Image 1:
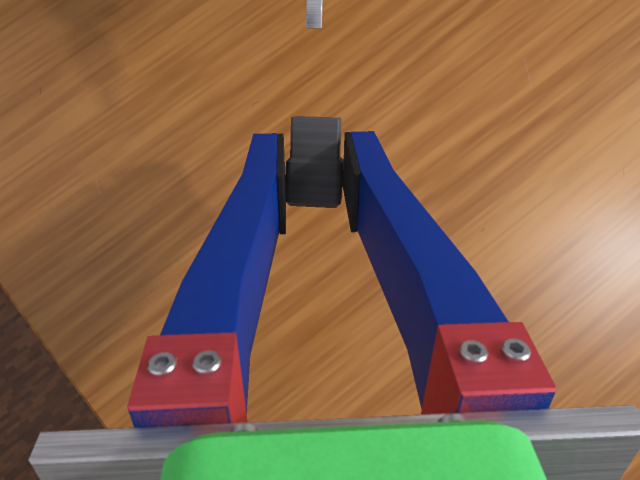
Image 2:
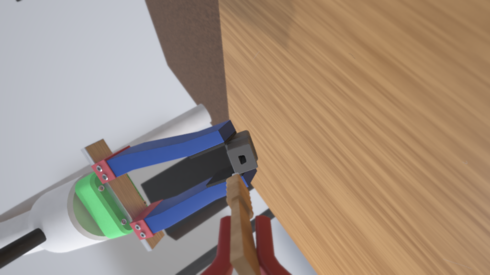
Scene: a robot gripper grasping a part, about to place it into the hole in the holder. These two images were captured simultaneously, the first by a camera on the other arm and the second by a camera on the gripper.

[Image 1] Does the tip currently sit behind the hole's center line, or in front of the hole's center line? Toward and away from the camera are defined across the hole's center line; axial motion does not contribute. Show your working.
Image 1: tip at (313, 28), hole at (317, 117)
Image 2: tip at (237, 176), hole at (242, 159)
Let g be the gap along the axis, d the offset away from image 1's camera, and s the offset to the right in image 1
s ≈ -2.3 mm
In image 1 it looks 29.6 mm out along the axis: 1.0 g + 0.02 d = 29.6
In image 2 it looks -4.1 mm across the axis (right is positive): 0.95 d + 0.3 s = -4.1
Solving: g = 29.7 mm, d = -3.6 mm
Answer: in front
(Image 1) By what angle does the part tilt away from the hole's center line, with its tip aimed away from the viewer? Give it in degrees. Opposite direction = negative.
-1
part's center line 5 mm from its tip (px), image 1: (314, 12)
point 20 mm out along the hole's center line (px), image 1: (319, 59)
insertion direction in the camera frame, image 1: [-0.04, 0.97, 0.25]
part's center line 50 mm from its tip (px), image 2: (242, 231)
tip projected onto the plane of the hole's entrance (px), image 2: (236, 158)
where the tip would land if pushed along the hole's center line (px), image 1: (310, 117)
